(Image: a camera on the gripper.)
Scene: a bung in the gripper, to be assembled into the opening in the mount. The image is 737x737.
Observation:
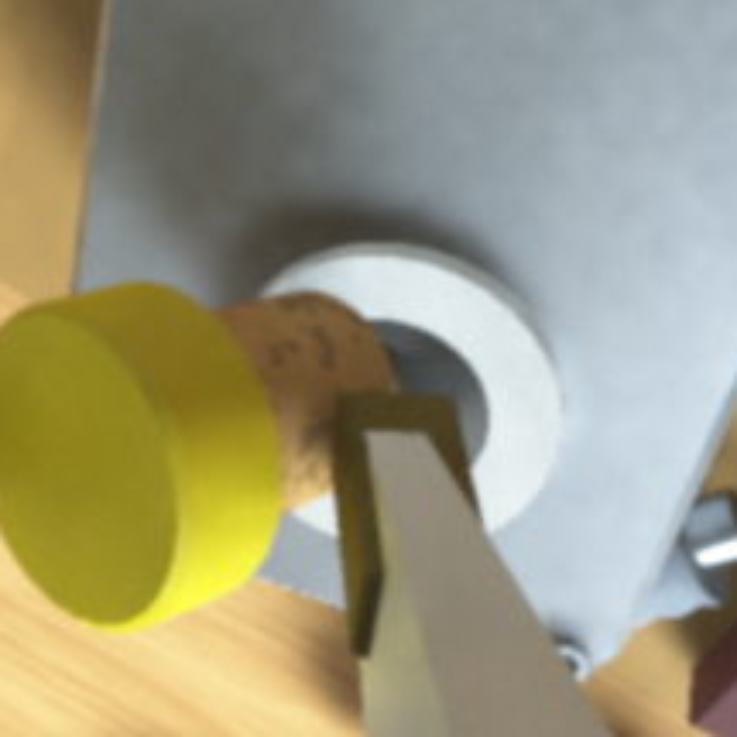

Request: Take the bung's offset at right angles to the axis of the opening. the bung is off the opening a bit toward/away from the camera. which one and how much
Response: toward, 4.1 mm
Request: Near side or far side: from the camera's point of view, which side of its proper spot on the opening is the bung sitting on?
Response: Near side
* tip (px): (317, 388)
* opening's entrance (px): (382, 411)
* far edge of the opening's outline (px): (345, 487)
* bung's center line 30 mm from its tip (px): (95, 463)
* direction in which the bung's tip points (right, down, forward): [0.78, -0.25, 0.58]
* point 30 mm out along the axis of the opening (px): (312, 575)
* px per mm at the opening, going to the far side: 7.9
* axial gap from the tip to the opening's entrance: 7.4 mm
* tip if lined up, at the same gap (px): (367, 447)
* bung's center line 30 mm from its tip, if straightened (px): (230, 556)
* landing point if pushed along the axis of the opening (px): (334, 354)
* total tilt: 29°
